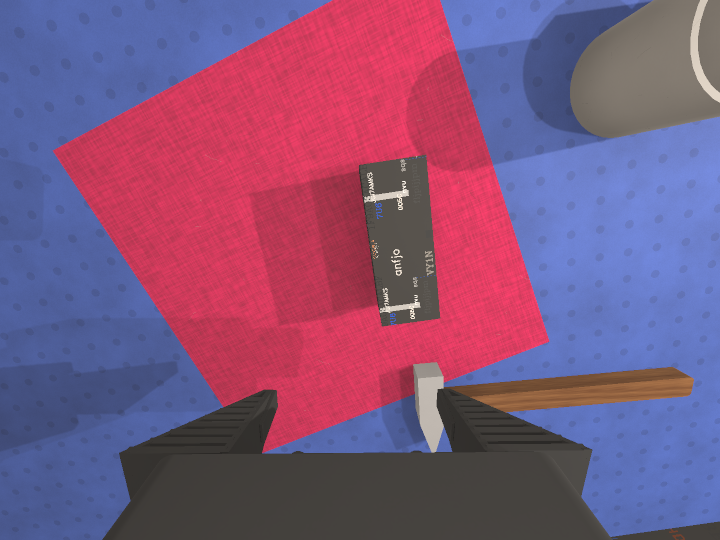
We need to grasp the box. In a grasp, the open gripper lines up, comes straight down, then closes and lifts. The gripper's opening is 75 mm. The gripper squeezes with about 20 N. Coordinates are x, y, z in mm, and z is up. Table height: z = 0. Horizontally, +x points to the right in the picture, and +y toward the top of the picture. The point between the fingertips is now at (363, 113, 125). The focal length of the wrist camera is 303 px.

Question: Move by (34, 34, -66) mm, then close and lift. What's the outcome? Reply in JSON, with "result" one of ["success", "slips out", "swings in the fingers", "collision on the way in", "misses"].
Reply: {"result": "misses"}

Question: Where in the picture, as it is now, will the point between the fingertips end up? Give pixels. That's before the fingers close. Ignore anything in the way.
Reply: (409, 285)

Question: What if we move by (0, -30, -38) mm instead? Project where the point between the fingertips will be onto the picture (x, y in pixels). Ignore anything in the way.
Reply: (357, 398)

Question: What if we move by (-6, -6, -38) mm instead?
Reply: (347, 364)

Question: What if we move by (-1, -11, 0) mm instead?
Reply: (355, 416)
